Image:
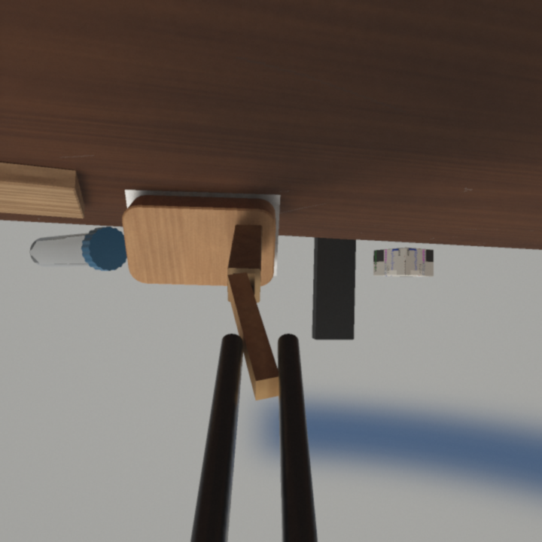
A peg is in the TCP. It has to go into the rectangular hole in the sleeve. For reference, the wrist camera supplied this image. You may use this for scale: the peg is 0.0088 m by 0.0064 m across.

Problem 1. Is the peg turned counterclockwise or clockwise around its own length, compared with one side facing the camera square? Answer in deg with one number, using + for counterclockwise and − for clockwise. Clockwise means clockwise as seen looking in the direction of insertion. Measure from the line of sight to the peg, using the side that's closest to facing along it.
-11
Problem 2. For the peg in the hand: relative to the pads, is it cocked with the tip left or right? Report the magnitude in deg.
14° left
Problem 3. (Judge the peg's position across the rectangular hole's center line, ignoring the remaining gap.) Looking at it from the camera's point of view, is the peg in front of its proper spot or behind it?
front
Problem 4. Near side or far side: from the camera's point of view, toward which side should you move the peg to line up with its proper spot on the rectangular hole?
Far side
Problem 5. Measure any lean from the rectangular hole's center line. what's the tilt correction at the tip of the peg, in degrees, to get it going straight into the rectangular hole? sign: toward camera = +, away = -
-10°
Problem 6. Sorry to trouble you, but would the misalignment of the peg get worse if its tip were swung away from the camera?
No
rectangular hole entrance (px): (243, 285)
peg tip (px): (237, 283)
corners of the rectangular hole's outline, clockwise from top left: (232, 273), (255, 273), (254, 298), (233, 297)
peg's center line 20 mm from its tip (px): (250, 327)
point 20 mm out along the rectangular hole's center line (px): (240, 318)
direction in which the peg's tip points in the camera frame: [-0.24, -0.63, 0.74]
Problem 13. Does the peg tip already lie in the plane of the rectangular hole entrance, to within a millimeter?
no
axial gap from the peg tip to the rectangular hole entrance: 6.2 mm
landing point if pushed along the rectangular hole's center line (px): (238, 274)
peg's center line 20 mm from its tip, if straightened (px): (233, 318)
